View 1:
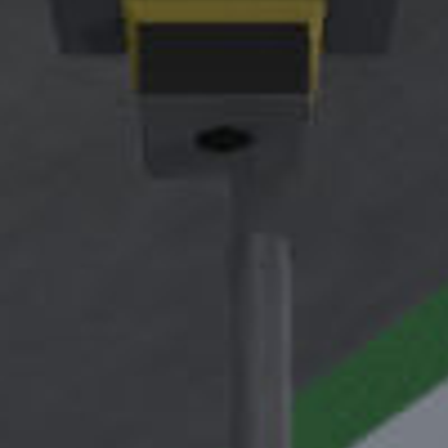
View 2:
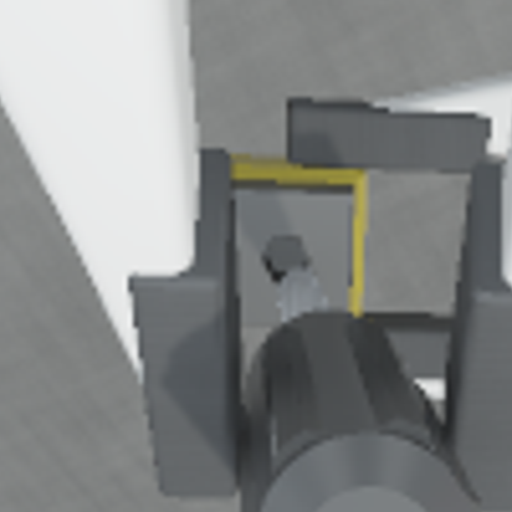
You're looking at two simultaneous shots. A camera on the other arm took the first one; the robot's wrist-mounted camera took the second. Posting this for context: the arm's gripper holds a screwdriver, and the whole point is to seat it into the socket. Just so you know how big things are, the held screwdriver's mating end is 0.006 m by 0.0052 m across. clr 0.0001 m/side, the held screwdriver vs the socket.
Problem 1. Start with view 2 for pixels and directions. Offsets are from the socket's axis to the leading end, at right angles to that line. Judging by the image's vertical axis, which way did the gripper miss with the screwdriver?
Down
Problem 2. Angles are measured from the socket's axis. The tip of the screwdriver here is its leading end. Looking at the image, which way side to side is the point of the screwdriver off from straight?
Left
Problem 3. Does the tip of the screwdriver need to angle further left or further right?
Further right
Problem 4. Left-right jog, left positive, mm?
1.9 mm
